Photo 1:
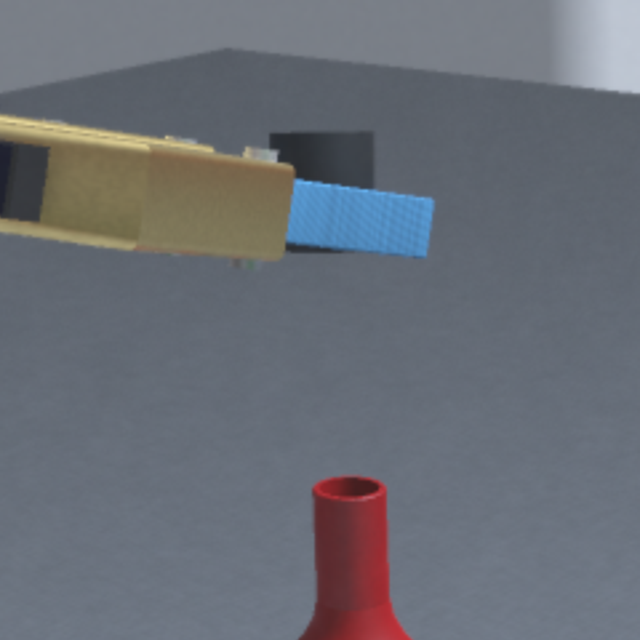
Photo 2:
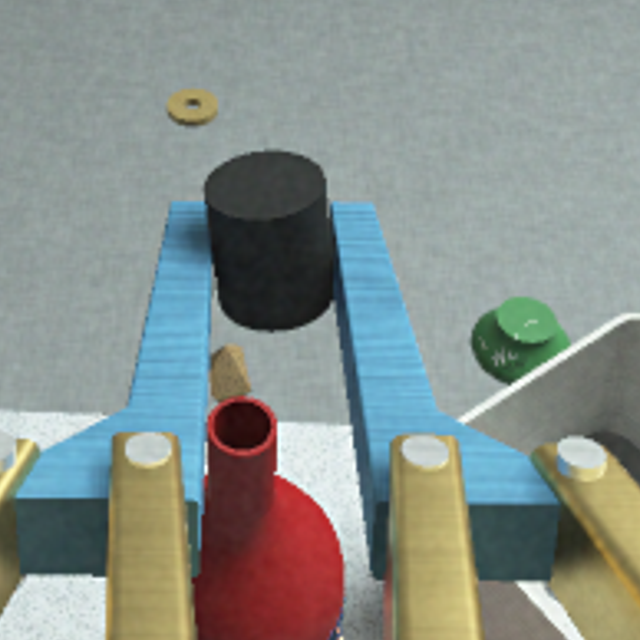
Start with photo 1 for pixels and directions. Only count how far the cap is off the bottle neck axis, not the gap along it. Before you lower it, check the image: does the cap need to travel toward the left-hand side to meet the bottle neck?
No
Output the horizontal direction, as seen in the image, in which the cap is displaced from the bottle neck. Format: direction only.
left
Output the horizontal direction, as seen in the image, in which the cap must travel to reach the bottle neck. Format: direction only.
right
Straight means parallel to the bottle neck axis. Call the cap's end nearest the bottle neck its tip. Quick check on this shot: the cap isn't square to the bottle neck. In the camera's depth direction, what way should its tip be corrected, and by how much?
Away from the camera, 11°
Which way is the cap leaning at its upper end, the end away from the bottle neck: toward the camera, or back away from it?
Back away from it
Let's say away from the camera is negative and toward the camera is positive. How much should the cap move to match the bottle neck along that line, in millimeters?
-10.5 mm
